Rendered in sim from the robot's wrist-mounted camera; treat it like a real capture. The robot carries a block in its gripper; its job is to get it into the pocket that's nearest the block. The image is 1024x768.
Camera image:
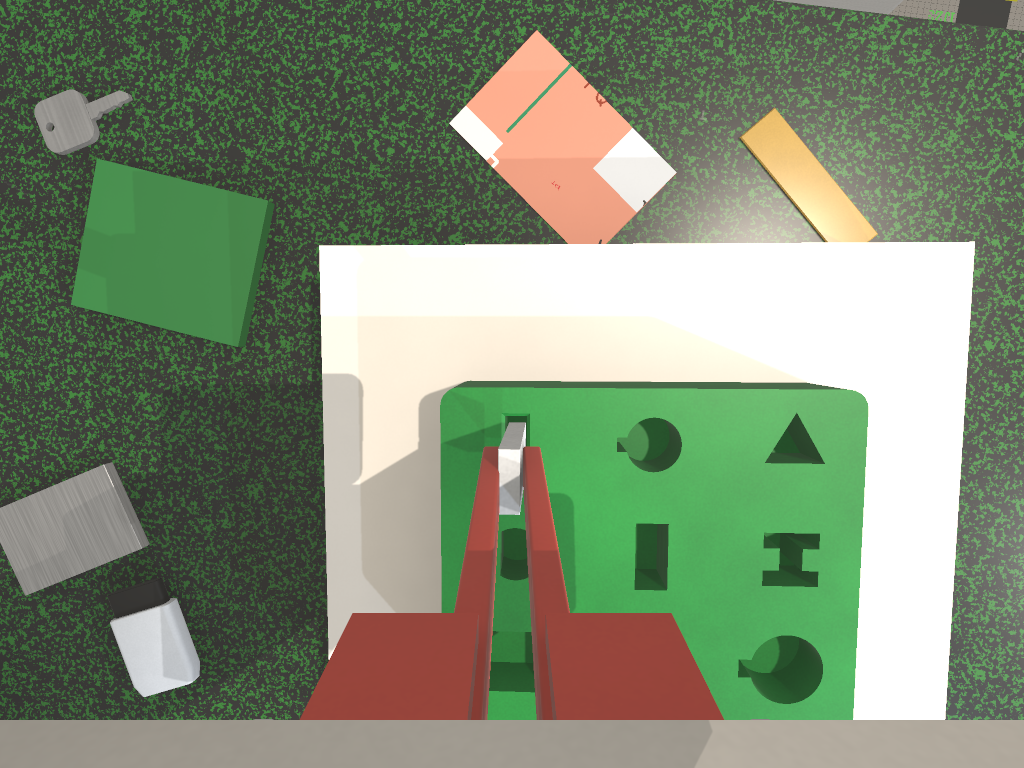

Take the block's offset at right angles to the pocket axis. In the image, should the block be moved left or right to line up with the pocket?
Left
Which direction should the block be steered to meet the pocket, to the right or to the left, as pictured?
It should be steered to the left.
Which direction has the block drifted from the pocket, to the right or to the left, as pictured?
It has drifted to the right.
